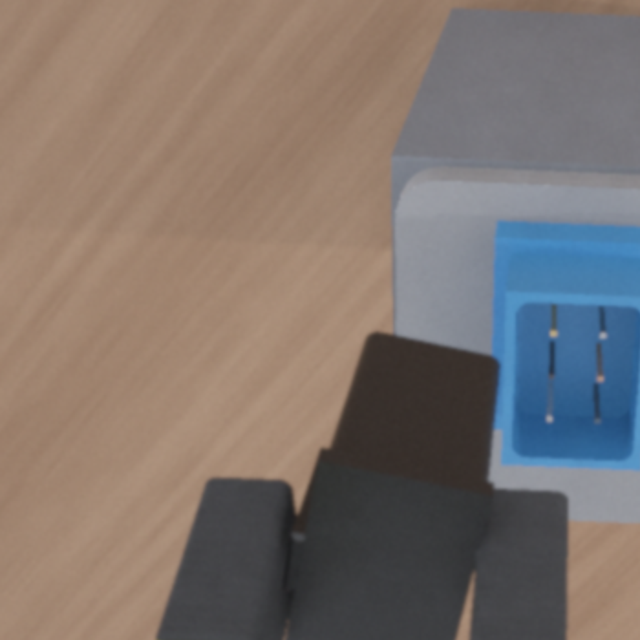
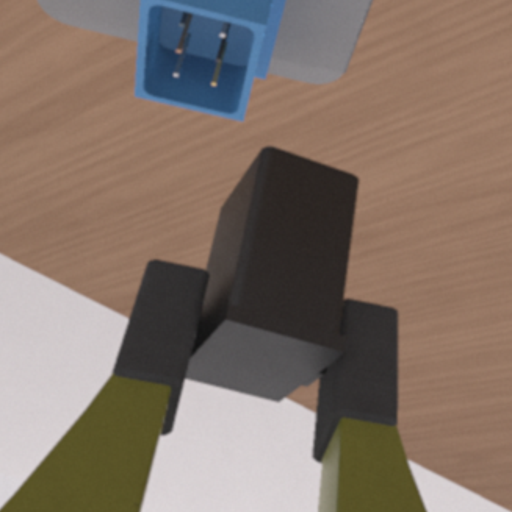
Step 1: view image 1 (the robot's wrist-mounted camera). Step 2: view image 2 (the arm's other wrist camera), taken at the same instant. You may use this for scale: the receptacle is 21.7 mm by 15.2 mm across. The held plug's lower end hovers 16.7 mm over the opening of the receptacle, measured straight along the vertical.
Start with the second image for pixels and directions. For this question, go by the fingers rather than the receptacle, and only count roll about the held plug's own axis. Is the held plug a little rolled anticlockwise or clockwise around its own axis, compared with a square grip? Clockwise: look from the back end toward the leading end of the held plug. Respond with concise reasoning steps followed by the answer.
Across its leading end, its midline runs from [240, 178] to [332, 208]
Square in the fingers, that would run from [238, 182] to [335, 204]
So it's rolled about 11° clockwise
Answer: Clockwise
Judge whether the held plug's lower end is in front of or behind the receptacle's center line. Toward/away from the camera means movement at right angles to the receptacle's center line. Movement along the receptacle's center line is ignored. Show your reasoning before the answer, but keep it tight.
The second image: leading end at [287, 193], receptacle at [196, 63]
The first image: leading end at [417, 425], receptacle at [576, 384]
Let g be the gap along the axis, d the offset away from the second image's camera, and s the offset to the right in the second image
s ≈ 17.5 mm
In the second image it looks 14.4 mm out along the axis: 0.78 g + 0.62 d - 0.05 s = 14.4
In the first image it looks 4.2 mm out along the axis: 0.5 g - 0.86 d - 0.06 s = 4.2
Solving: g = 16.7 mm, d = 3.6 mm
Answer: Behind
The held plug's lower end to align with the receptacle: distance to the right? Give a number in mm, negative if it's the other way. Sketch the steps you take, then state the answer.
Leading end at [287, 193], receptacle at [196, 63]
Gap along the axis ≈ 16.7 mm
Pushed straight in, it lands at [304, 104]
Its miss has a component of 114.8 px to the right
Scale that way ≈ 6.57 px/mm
Offset = 114.8 / 6.57 = 17.5 mm
Answer: -17.5
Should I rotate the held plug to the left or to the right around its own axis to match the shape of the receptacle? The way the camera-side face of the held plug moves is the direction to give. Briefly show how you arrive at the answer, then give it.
Across its leading end, its midline runs from [240, 178] to [332, 208]
Matched to the receptacle, that would run from [238, 182] to [335, 204]
So it's rolled about 11° to the right
Answer: Left
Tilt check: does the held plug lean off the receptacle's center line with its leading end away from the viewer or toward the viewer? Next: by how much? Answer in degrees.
0°
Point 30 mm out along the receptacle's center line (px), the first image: [578, 538]
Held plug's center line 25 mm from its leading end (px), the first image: [384, 577]
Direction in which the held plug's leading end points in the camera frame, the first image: [0.01, -0.39, 0.92]
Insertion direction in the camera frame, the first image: [0.01, -0.39, 0.92]
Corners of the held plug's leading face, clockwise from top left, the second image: [265, 142], [363, 175], [306, 237], [218, 210]
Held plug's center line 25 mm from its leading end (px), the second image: [255, 359]
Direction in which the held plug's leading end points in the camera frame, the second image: [0.09, -0.78, 0.61]
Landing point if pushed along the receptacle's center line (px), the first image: [432, 351]
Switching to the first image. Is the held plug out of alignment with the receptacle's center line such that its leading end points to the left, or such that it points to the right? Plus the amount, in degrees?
0°
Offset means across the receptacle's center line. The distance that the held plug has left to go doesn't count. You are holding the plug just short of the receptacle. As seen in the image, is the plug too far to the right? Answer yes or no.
No
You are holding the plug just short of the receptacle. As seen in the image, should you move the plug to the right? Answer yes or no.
Yes
